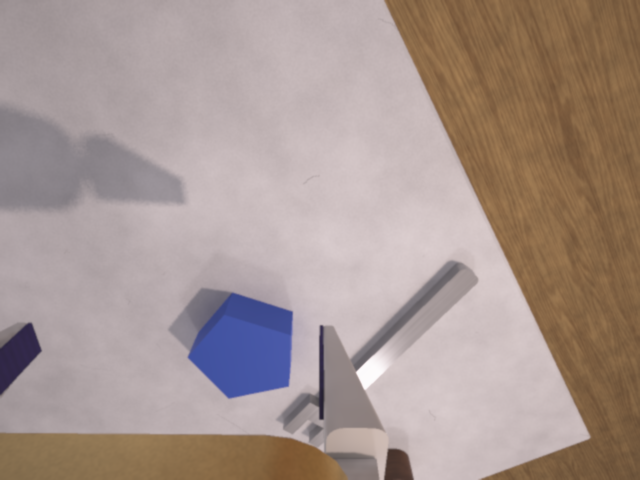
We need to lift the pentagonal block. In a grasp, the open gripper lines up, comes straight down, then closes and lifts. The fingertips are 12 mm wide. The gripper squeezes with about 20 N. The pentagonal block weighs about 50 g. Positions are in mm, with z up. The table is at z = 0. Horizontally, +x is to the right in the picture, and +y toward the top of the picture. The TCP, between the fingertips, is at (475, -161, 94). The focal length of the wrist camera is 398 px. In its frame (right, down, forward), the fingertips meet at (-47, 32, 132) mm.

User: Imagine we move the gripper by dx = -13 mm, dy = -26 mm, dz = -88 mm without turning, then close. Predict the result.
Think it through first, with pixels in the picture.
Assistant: Open fingertips: (128, 272) and (295, 274)
Their height above the table: 6 mm
Way in: clear.
Between the pads: nothing. They close 10 mm to the side of it.
Answer: The fingers miss it, and close on air.
